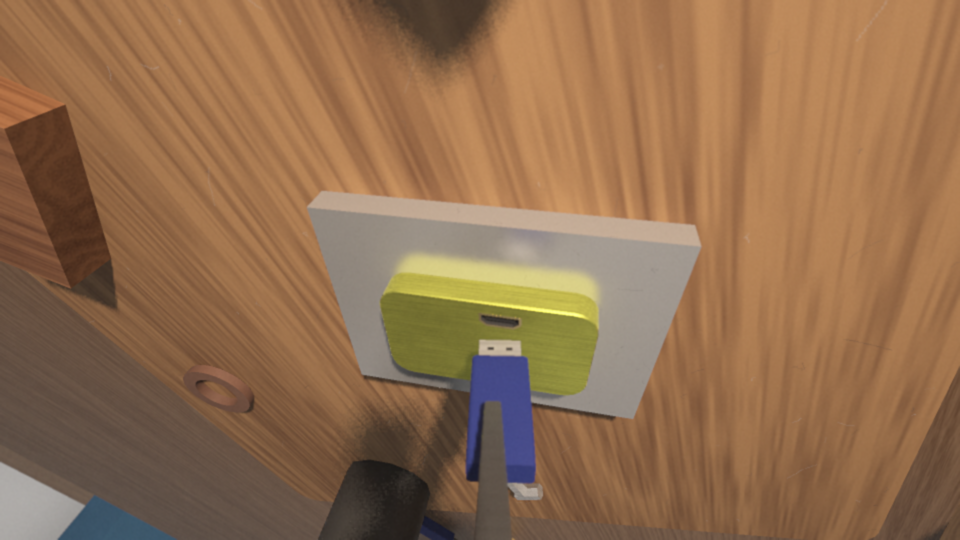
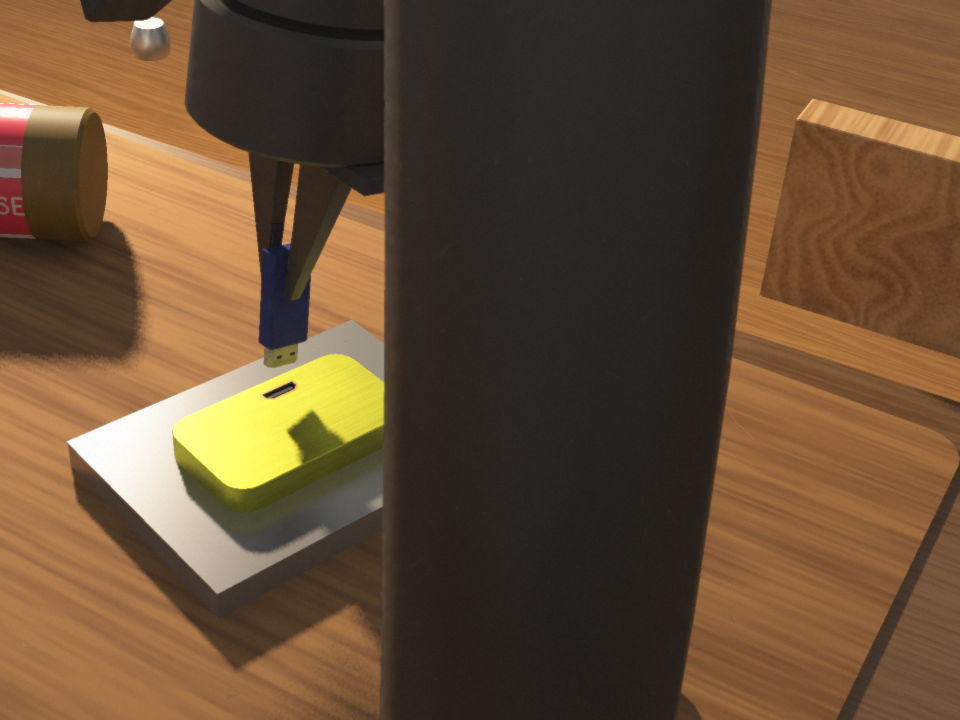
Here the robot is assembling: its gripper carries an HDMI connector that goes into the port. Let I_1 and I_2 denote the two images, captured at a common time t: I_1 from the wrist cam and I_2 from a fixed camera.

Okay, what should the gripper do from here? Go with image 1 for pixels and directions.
Tilt the HDMI connector's back end 9° left and 8° to the far side, pivoting on its tip. Shift the HDMI connector 1.7 mm left and 1.5 mm to the far side. Then slide it straight in.
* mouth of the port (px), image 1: (499, 321)
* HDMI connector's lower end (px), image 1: (499, 344)
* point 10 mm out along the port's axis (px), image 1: (495, 342)
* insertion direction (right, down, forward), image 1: [0.20, -0.64, 0.74]
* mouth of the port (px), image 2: (280, 391)
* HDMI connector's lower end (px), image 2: (281, 363)
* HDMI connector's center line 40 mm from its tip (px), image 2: (286, 267)
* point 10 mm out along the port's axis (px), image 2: (279, 370)
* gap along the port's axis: 11.8 mm
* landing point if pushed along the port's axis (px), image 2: (282, 387)
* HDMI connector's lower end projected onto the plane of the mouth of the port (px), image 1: (505, 320)

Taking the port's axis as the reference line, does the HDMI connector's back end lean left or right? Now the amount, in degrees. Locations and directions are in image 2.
right, 4°

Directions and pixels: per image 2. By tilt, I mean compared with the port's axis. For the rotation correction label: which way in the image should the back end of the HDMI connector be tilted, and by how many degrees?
Left, 4°
